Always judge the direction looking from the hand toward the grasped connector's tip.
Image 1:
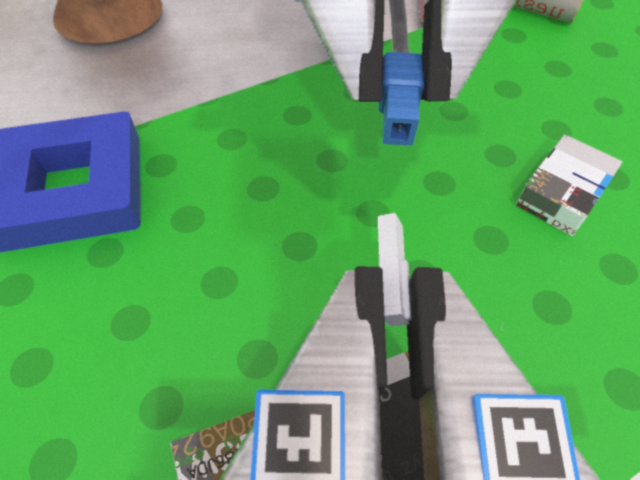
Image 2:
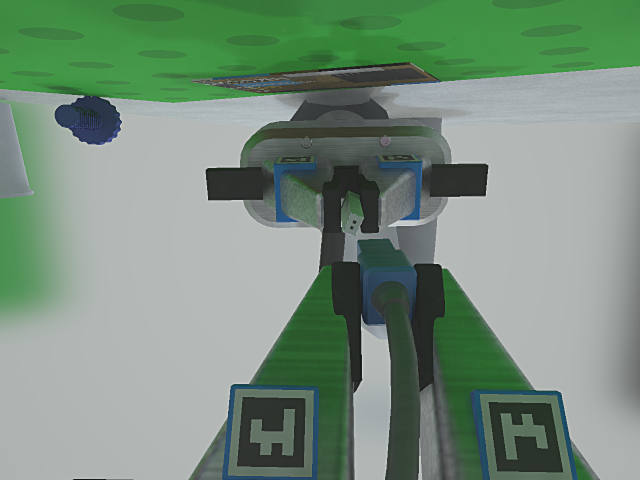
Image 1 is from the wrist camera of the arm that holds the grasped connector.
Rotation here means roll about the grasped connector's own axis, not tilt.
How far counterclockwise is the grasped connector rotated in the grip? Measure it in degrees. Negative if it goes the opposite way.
+23.2
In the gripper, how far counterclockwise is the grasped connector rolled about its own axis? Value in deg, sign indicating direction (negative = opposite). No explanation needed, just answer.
+23.2
